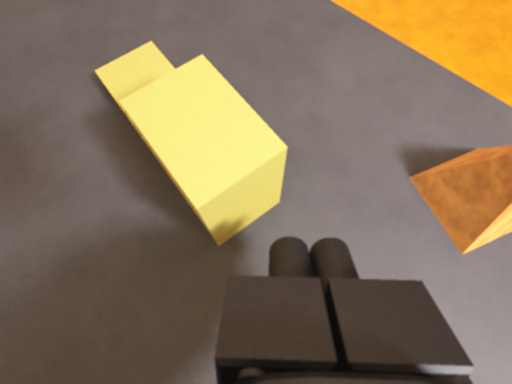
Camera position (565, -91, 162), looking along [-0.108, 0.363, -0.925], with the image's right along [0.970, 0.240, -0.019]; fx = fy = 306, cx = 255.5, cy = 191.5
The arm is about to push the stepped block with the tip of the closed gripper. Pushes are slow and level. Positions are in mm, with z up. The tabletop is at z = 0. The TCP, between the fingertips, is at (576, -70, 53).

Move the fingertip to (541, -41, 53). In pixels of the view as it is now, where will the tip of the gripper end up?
(232, 169)

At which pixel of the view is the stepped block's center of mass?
(196, 143)

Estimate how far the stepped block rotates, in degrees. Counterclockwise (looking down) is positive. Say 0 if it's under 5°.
0

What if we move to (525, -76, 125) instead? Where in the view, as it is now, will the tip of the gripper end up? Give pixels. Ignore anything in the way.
(19, 140)

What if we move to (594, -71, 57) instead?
(360, 279)
